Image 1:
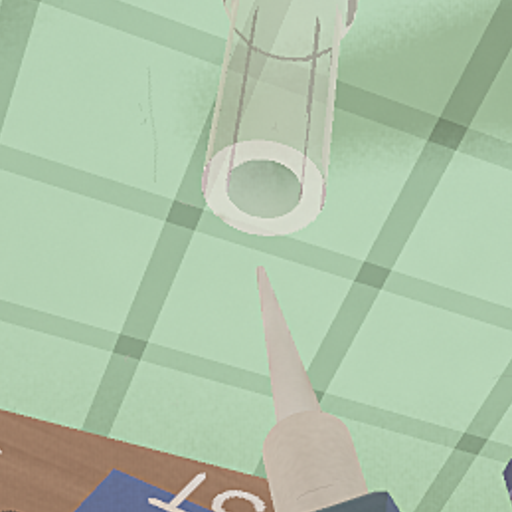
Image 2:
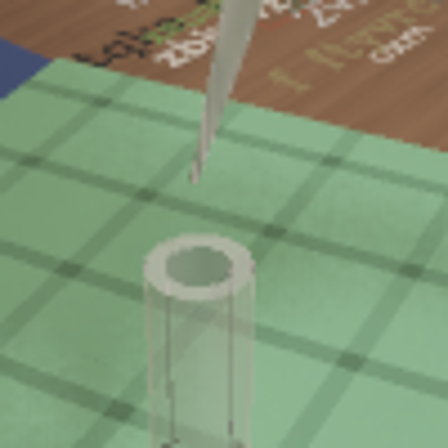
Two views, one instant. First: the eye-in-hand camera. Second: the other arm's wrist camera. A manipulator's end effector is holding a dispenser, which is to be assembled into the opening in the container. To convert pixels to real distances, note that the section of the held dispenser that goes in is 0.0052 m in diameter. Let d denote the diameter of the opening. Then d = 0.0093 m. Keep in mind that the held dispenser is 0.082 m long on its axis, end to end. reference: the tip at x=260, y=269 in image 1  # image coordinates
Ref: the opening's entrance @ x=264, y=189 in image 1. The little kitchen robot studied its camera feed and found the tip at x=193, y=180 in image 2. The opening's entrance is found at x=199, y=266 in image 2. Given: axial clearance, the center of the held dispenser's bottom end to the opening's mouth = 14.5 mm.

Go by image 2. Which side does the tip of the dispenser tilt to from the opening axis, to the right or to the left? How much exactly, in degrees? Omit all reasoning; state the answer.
11° left

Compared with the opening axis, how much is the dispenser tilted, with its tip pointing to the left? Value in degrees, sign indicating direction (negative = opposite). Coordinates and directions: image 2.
11

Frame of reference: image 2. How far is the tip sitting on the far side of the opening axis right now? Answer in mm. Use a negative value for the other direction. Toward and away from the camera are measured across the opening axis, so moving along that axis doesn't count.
-0.7

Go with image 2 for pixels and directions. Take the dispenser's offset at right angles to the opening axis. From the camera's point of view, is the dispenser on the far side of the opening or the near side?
The near side

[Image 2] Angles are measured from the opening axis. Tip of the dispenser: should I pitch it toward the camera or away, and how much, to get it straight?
Toward, 14°

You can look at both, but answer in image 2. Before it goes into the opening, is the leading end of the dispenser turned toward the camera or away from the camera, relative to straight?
away
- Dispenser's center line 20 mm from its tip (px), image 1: x=283, y=356
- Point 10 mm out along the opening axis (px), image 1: x=256, y=241
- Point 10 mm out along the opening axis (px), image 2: x=198, y=206
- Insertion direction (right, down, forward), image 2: [0.06, 0.89, 0.45]
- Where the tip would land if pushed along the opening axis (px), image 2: x=195, y=269
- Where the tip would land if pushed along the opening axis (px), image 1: x=270, y=192

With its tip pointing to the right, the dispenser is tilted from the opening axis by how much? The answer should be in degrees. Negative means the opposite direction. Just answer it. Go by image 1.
-10
